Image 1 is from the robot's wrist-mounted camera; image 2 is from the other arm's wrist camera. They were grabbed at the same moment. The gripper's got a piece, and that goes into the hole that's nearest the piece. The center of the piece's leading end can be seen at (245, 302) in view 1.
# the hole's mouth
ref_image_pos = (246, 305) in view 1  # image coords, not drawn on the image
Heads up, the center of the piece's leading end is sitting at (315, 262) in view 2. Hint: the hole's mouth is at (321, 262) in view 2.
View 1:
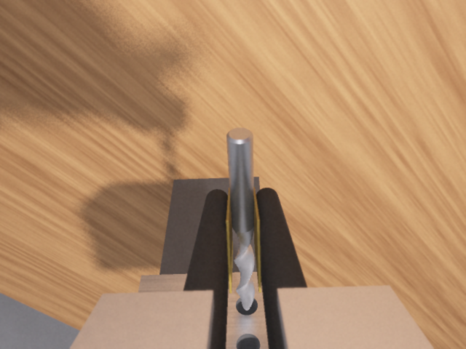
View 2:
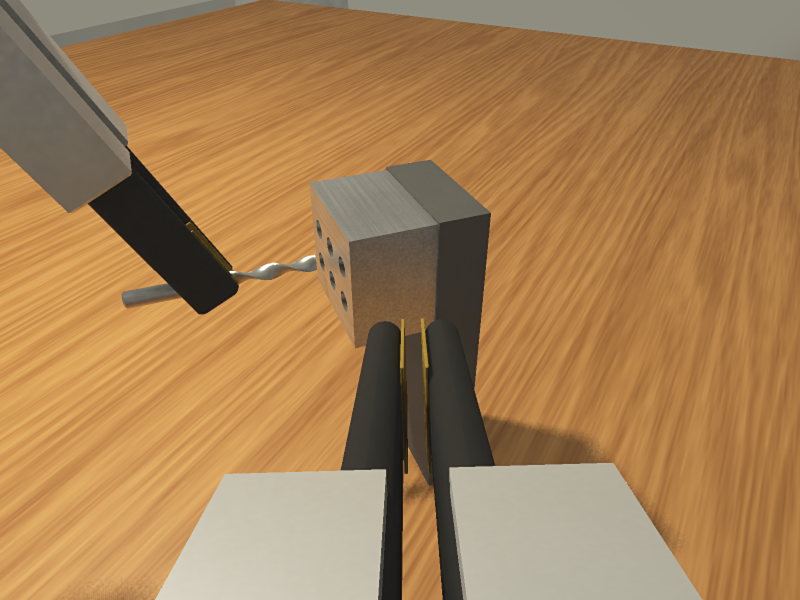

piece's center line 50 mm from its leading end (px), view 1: (242, 204)
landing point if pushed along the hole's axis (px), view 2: (322, 261)
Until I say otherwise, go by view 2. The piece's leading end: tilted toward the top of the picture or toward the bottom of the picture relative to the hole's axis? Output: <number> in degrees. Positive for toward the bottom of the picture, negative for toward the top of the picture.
0
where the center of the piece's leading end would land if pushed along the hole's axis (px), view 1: (245, 306)
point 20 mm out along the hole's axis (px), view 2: (274, 271)
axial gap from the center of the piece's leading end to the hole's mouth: 2.7 mm
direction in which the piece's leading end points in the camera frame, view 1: [0.04, 0.76, 0.65]
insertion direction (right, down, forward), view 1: [0.04, 0.76, 0.65]
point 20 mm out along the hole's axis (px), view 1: (245, 272)
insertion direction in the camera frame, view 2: [0.93, -0.22, 0.30]
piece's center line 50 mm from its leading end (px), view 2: (190, 287)
